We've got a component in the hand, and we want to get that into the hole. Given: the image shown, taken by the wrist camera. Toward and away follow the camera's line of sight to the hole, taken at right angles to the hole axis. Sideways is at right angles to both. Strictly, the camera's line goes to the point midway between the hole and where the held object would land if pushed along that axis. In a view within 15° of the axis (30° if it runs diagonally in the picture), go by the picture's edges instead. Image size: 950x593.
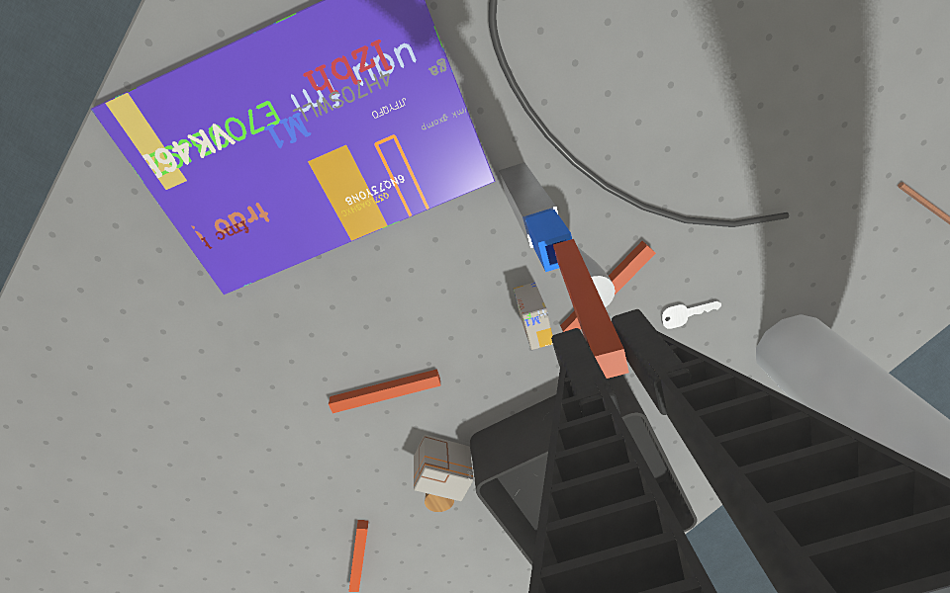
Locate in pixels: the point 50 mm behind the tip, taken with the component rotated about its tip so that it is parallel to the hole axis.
(598, 304)
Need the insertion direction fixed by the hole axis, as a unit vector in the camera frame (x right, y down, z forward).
[-0.09, -0.46, 0.88]
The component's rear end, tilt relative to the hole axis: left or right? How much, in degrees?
Left, 4°
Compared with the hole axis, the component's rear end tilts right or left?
Left
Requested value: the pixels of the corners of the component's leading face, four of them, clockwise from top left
(552, 244), (573, 238), (578, 257), (557, 263)
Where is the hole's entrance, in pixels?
(558, 252)
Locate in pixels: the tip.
(565, 251)
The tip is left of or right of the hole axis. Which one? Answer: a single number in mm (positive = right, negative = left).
3.2
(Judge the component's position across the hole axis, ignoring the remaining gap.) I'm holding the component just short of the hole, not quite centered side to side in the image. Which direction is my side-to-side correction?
Leftward.
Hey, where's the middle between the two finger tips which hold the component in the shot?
(598, 337)
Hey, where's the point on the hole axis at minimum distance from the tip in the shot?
(559, 255)
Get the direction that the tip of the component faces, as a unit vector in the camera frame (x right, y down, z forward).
[-0.02, -0.48, 0.88]
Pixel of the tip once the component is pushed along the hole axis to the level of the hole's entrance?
(564, 248)
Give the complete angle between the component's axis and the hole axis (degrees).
4°
